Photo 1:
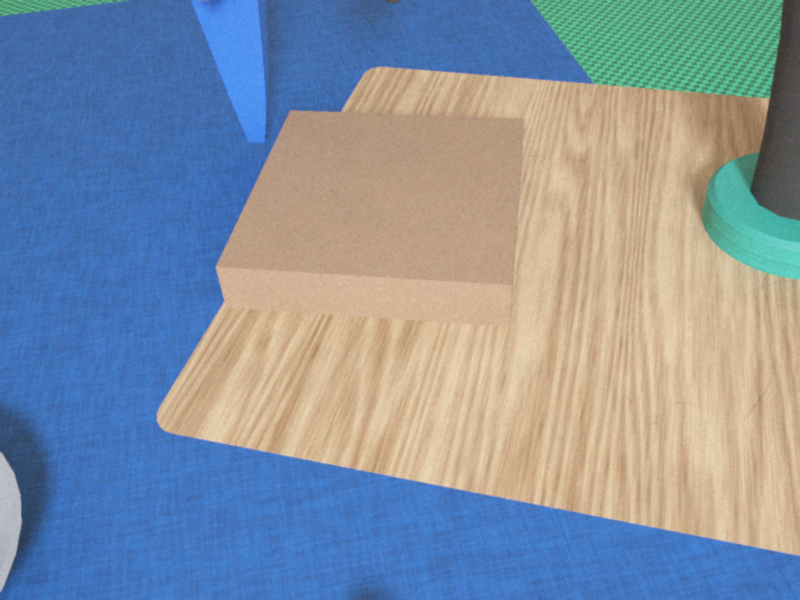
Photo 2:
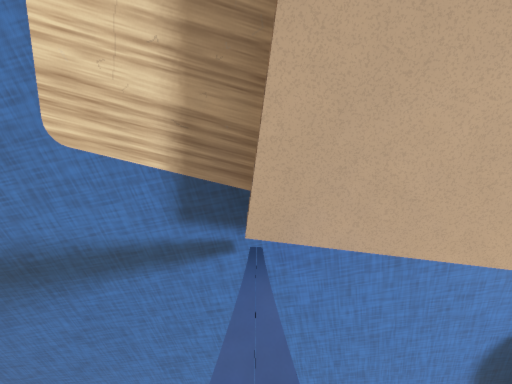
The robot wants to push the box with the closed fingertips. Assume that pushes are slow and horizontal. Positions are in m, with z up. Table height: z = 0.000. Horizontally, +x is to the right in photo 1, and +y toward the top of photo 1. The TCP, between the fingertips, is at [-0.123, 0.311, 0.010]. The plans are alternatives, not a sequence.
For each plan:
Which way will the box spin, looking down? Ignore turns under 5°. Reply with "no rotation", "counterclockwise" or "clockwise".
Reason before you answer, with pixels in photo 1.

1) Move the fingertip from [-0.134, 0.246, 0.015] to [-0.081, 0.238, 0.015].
Center of mass: [386, 205]
Path: [223, 194] to [316, 199]
The line of the push goes through the center of mass.
That leaves almost no lever to turn it.
Answer: no rotation

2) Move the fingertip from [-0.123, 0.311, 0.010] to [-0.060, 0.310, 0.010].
Center of mass: [386, 205]
Path: [258, 140] to [360, 137]
Looking along the push, its line passes 0.077 m left of the center of mass.
Pushing on the left turns it clockwise.
Answer: clockwise
